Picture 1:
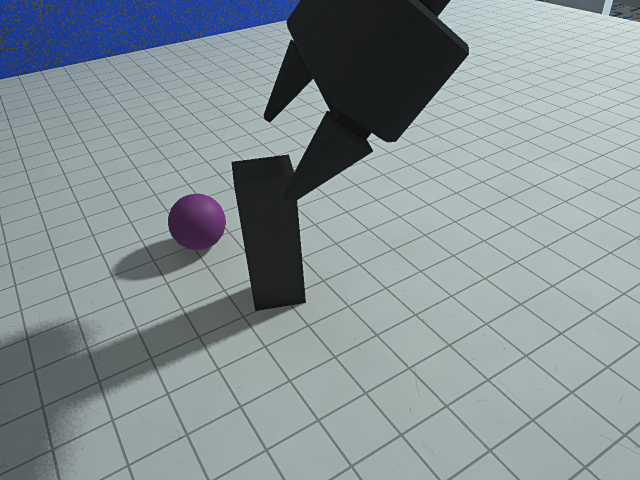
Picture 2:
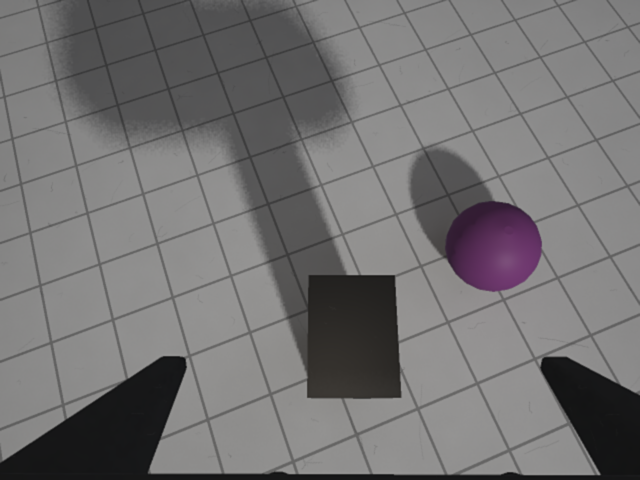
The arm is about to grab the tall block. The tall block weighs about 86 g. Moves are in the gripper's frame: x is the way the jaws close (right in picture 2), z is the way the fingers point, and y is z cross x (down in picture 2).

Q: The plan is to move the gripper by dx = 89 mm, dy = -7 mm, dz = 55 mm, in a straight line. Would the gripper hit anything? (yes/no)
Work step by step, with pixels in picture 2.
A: Path of the gripper's tip: (362, 363) to (589, 259)
Height above the table: 109 mm to 72 mm
After 39 mm, a finger hits the tall block at (308, 322).
Answer: yes

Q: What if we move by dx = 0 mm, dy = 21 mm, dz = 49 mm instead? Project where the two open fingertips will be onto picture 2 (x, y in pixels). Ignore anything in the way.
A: (227, 332) and (476, 332)
